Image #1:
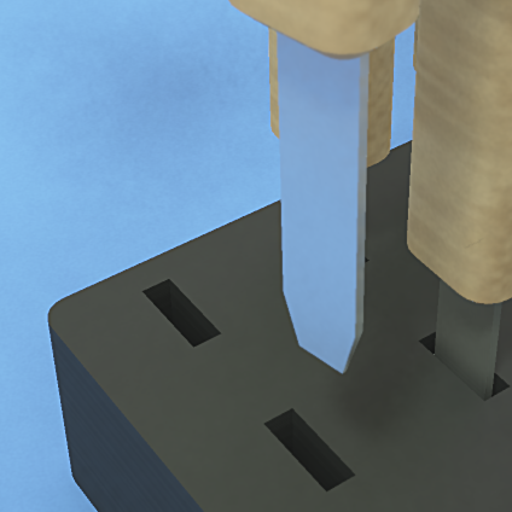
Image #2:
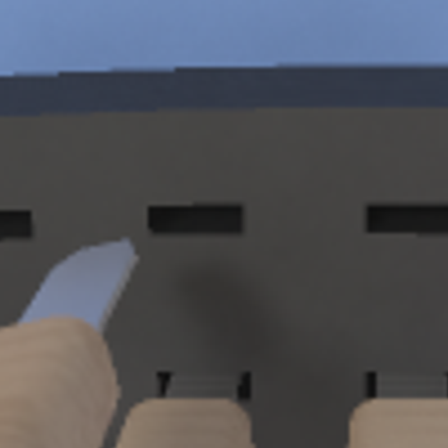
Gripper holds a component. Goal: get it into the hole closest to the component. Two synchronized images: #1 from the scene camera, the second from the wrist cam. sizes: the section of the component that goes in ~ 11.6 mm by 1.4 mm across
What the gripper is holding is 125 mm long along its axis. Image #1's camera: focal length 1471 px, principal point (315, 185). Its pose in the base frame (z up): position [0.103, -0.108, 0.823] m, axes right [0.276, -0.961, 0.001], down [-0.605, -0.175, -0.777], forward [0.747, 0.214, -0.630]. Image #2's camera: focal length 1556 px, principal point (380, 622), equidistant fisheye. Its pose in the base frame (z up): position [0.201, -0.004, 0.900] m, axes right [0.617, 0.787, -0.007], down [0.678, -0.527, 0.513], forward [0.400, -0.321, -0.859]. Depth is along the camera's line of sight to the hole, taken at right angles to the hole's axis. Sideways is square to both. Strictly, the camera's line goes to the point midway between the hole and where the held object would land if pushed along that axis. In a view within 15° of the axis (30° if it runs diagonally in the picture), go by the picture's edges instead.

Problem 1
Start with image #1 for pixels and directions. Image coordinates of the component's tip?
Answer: (322, 358)

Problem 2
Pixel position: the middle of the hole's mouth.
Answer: (308, 448)

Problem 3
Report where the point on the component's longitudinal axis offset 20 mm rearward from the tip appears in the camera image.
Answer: (322, 234)

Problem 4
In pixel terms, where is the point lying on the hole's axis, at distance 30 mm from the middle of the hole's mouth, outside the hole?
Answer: (308, 292)

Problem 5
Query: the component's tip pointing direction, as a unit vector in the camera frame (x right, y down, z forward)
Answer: [0.00, 0.78, 0.63]

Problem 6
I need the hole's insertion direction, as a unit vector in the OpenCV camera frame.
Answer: [0.00, 0.78, 0.63]

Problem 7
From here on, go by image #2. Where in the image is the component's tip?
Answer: (104, 246)

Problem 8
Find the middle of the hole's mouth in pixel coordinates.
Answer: (196, 220)

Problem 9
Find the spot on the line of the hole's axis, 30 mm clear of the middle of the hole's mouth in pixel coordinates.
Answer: (171, 279)

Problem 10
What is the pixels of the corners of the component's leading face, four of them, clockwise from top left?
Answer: (79, 250), (128, 239), (129, 243), (80, 254)

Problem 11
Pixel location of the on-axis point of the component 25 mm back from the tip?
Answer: (71, 305)

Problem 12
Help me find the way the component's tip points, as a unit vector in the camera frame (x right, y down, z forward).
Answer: [0.00, -0.51, 0.86]

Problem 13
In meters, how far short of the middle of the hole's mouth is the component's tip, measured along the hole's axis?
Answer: 0.0287 m

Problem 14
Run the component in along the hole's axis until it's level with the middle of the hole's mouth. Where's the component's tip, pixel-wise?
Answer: (135, 193)

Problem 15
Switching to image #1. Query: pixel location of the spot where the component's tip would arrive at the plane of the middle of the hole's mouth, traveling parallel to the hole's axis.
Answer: (321, 507)

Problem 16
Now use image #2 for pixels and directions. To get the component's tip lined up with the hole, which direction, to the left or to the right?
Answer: right

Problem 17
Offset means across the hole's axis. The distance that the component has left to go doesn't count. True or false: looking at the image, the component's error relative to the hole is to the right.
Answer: False

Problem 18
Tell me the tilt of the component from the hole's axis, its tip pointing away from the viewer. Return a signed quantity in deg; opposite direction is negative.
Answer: 0

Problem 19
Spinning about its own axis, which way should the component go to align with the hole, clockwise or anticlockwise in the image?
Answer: It should go clockwise.

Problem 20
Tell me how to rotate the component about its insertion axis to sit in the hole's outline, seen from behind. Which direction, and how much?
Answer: Clockwise, 11 degrees

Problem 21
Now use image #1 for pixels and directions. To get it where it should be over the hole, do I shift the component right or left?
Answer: left

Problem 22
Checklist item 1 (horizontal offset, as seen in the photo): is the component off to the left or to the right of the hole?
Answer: Right
